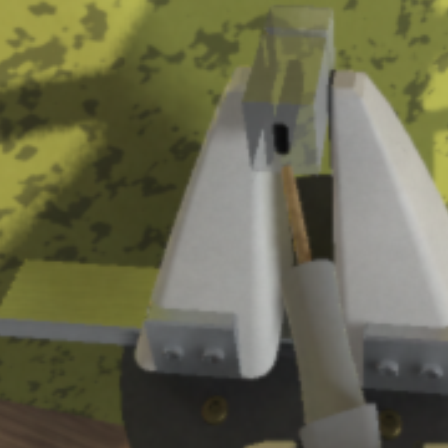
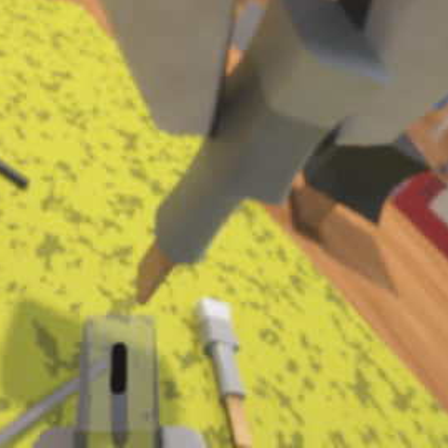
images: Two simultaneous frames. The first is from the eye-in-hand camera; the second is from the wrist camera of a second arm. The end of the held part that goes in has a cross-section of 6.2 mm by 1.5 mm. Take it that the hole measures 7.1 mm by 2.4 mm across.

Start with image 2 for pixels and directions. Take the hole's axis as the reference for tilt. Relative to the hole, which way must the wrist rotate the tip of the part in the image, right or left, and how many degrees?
Right, 20 degrees
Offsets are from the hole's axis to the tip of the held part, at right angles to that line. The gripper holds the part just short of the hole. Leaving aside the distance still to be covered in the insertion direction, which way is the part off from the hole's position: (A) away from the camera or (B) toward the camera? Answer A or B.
A
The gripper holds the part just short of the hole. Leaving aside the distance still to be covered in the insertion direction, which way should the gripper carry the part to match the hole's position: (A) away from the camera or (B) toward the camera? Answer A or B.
B
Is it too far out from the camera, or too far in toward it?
Too far out from the camera, 5 mm.
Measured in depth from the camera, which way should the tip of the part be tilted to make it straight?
Toward the camera
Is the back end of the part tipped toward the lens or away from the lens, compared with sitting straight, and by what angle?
Toward the lens, 10°
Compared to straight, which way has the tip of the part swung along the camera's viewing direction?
Away from the camera
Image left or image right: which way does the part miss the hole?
Image right
